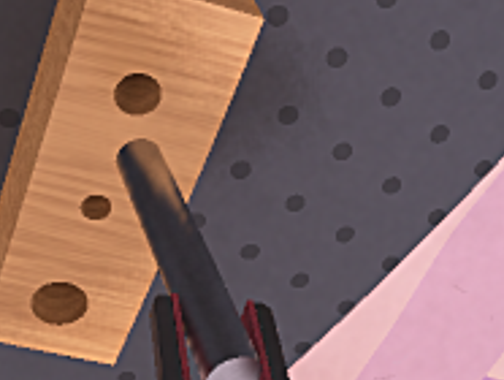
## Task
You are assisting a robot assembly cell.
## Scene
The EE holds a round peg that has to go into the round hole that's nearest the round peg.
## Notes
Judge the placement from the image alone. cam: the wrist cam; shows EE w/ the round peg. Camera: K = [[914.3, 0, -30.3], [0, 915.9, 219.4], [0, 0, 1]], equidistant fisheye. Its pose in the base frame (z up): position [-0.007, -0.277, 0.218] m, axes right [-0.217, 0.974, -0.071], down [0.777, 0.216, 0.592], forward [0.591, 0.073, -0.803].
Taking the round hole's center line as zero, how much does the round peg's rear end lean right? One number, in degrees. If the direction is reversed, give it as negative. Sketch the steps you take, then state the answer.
Leading end at (138, 158)
50 mm back along its center line: (213, 329)
If it were straight, that would be at (162, 327)
The difference has a component of 51.2 px right
At about 6.19 px/mm, that's 51.2 / 6.19 = 8.3 mm
Its rear end leans asin(8.3 / 50) = 10° that way, so its leading end points left
Final answer: 10
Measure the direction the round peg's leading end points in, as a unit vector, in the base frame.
[0.03, -0.17, -0.98]
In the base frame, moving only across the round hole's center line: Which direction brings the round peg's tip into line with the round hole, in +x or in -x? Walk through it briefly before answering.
Move right ≈ 2.0 mm, along [-0.44, 0.90, 0.00]
Move away from the camera ≈ -5.7 mm, along [0.90, 0.44, 0.00]
x: 2.0 × -0.44 + -5.7 × 0.9 = -6.0 mm
Final answer: -x
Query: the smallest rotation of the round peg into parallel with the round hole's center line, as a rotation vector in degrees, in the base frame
[10, 1, 0]
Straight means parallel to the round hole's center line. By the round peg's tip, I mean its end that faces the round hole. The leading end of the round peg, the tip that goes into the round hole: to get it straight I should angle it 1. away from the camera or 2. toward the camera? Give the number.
1
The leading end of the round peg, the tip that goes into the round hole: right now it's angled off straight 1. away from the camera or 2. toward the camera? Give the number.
2
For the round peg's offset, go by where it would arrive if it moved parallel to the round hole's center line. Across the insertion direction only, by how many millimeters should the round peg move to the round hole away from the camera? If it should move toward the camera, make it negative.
-5.7 mm
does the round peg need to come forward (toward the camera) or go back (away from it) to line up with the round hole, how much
forward, 5.7 mm
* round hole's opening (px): (137, 94)
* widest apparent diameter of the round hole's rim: 48 px
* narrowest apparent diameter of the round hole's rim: 42 px
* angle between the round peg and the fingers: 10°
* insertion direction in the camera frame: [0.07, -0.59, 0.80]
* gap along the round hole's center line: 16.1 mm
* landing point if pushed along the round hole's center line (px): (132, 118)
